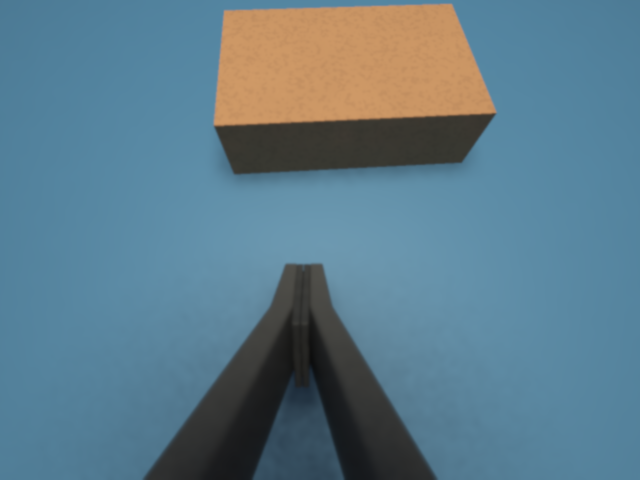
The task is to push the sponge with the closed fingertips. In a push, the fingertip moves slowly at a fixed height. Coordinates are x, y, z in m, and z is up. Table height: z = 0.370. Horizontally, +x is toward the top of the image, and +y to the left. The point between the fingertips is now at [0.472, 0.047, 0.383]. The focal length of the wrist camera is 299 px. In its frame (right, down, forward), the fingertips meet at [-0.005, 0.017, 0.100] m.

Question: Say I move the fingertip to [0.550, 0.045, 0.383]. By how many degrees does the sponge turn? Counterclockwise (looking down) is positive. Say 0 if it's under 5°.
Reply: -12

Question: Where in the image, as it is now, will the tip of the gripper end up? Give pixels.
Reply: [313, 116]

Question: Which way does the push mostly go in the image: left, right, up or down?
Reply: up

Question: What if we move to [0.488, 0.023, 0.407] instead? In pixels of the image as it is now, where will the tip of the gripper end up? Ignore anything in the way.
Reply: [388, 216]

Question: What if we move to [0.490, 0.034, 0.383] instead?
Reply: [342, 242]

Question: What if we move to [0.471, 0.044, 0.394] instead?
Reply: [314, 285]

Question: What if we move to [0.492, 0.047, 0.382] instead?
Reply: [305, 238]
